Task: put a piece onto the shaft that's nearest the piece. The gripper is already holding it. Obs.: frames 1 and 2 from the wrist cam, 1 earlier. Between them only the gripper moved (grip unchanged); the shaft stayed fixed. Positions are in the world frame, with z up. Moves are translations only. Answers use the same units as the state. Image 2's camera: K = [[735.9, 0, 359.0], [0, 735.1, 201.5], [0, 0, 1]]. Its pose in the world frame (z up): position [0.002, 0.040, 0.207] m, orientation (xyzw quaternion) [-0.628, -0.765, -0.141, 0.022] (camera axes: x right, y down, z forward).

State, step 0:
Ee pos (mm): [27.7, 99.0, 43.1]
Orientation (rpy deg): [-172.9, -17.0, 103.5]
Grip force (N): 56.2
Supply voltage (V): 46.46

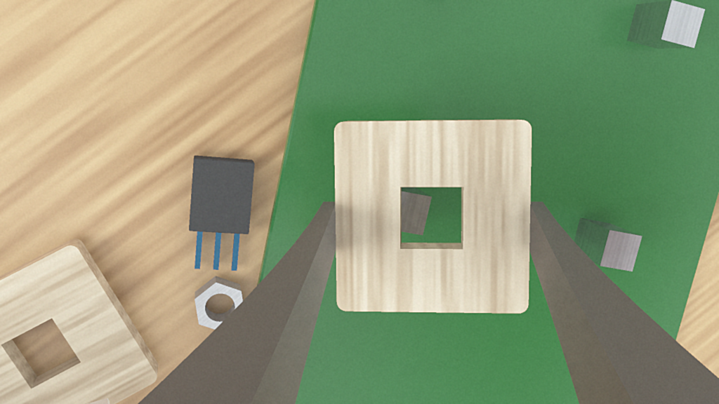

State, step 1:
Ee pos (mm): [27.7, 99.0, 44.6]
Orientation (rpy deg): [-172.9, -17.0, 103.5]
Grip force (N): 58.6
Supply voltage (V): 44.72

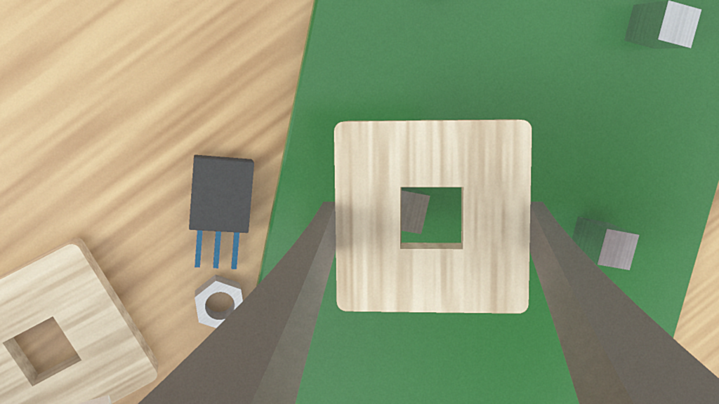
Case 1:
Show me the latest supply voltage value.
44.72 V
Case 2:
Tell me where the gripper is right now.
[27.7, 99.0, 44.6]
